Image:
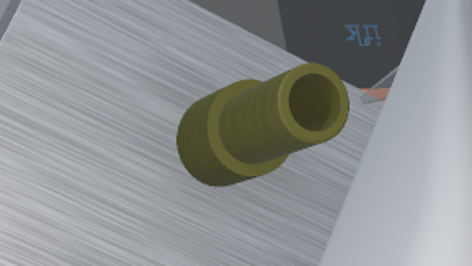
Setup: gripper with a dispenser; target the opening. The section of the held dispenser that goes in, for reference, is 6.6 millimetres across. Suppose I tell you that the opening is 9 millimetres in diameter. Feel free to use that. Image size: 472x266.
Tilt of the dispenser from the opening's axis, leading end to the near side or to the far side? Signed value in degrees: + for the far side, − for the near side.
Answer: 1
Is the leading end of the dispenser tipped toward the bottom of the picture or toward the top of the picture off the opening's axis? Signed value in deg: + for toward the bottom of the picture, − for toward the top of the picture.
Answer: 2
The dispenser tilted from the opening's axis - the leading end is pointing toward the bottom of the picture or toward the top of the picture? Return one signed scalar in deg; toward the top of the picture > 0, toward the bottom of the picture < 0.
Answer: -2
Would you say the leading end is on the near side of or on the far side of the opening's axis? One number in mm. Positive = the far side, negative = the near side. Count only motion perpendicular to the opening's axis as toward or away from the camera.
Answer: 2
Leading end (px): [364, 99]
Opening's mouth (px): [314, 102]
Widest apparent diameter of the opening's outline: 59 px
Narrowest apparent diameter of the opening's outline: 51 px
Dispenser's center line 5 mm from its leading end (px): [378, 92]
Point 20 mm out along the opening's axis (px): [374, 78]
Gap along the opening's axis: 12 mm
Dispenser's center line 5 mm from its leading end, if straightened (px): [379, 93]
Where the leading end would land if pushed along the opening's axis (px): [329, 112]
